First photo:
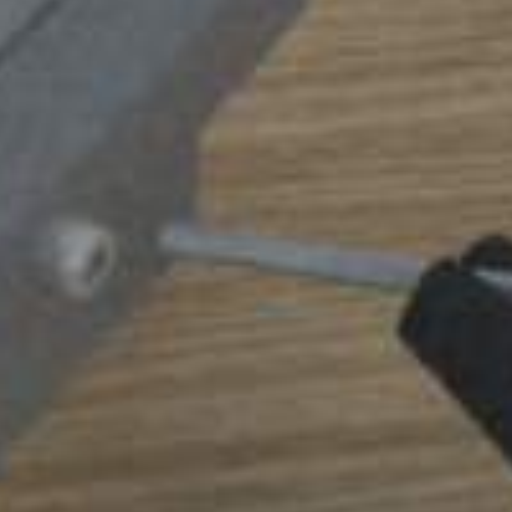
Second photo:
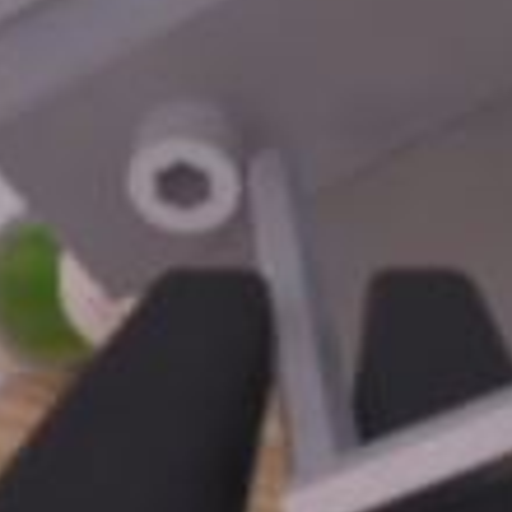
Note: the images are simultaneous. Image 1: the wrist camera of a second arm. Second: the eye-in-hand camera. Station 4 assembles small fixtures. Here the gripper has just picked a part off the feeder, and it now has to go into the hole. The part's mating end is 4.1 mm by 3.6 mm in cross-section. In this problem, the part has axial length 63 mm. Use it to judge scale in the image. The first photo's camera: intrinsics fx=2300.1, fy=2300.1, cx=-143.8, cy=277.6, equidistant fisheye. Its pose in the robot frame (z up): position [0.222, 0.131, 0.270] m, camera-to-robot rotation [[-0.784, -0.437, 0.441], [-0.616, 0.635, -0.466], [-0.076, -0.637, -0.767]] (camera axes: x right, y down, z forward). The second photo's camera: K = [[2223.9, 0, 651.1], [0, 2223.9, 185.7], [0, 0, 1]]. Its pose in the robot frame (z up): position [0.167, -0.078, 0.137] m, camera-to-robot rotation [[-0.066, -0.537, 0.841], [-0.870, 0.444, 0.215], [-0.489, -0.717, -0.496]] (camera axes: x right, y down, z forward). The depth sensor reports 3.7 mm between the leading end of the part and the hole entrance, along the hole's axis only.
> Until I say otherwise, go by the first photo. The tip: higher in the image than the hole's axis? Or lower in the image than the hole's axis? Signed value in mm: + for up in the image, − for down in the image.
6.5

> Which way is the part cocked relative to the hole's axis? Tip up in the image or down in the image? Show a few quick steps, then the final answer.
Tip at (163, 236)
20 mm back along its center line: (329, 263)
If it were straight, that would be at (311, 313)
The difference has a component of 52.8 px up in the image
At about 8.88 px/mm, that's 52.8 / 8.88 = 5.9 mm
Its tail end leans asin(5.9 / 20) = 17° that way, so its tip points down in the image
So: down

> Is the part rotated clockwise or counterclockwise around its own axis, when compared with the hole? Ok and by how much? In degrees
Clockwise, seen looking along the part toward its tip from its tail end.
clockwise, 13 deg

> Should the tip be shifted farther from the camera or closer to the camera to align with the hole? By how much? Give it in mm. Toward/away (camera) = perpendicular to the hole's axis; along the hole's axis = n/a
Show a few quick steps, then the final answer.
The first photo: tip at (163, 236), hole at (96, 265)
The second photo: tip at (274, 169), hole at (183, 186)
Let g be the gap along the axis, d the offset away from the first photo's camera, and s the offset downward in the first photo
s ≈ -6.5 mm
In the first photo it looks 5.4 mm out along the axis: 0.93 g + 0.36 d = 5.4
In the second photo it looks 6.4 mm across the axis (right is positive): 0.99 d - 0.16 s = 6.4
Solving: g = 3.7 mm, d = 5.4 mm
So: closer, 5.4 mm
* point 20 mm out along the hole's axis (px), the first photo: (244, 343)
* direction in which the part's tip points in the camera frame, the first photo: [-0.89, -0.16, 0.42]
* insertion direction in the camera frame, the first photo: [-0.78, -0.44, 0.44]
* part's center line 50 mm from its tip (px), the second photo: (316, 424)
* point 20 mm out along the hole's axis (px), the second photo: (152, 338)
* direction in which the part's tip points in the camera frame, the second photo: [-0.21, -0.29, 0.94]
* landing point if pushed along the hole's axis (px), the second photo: (278, 144)
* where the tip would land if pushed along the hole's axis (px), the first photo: (136, 223)
